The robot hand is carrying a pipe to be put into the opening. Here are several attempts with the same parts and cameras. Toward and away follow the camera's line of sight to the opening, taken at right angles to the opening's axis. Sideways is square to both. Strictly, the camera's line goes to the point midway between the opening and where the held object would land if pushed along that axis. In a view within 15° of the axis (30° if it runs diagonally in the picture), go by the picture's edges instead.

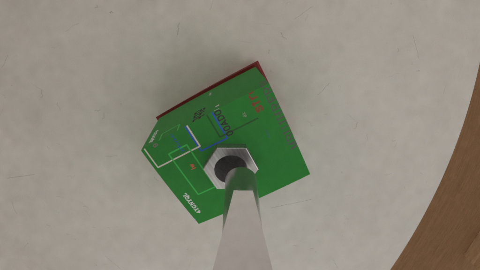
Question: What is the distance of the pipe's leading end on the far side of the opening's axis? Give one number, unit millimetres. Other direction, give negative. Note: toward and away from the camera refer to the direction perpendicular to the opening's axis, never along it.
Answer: 0
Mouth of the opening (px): x=230, y=169
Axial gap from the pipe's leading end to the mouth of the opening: 12 mm

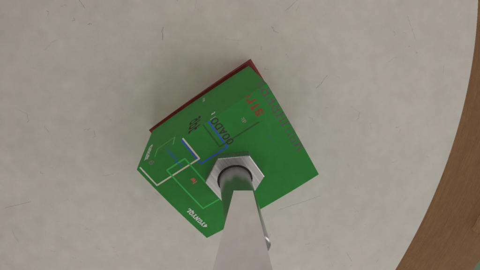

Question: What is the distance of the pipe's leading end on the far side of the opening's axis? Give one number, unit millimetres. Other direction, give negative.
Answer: 0
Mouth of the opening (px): x=235, y=180
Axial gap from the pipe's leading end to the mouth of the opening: 0 mm

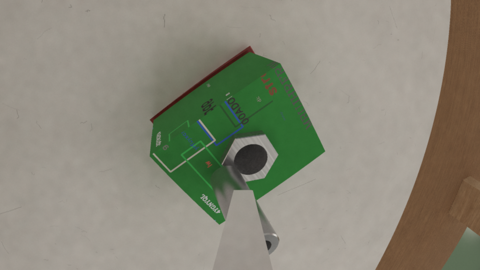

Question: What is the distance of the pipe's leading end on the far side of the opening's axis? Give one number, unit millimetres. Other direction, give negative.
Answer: 1
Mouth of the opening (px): x=251, y=159
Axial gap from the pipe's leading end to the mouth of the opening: 4 mm

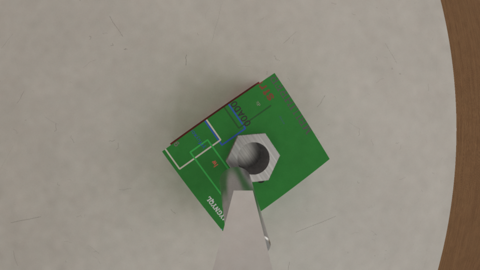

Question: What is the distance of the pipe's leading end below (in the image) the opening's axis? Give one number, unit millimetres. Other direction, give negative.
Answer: 11
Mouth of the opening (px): x=253, y=158

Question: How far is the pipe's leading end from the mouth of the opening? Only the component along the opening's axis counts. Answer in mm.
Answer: Can't tell exactly when looking along the axis: about 1 to 18 mm. A look from the side would settle it.

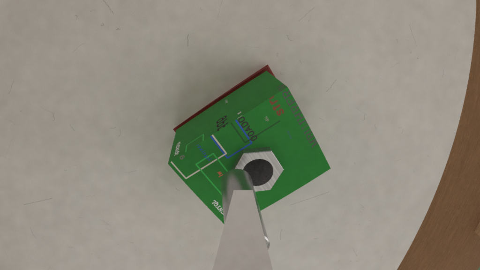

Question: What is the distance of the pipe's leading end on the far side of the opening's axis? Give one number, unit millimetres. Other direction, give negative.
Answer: -8
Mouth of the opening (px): x=257, y=172
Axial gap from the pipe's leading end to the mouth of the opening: 15 mm

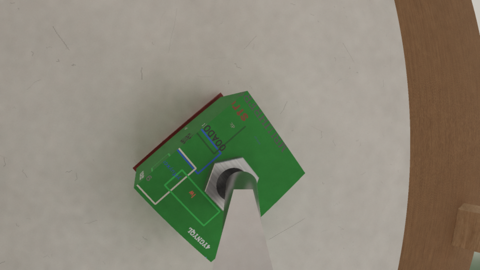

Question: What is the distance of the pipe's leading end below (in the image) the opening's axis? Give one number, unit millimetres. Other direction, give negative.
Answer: -1
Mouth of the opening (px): x=233, y=184
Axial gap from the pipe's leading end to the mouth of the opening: 4 mm
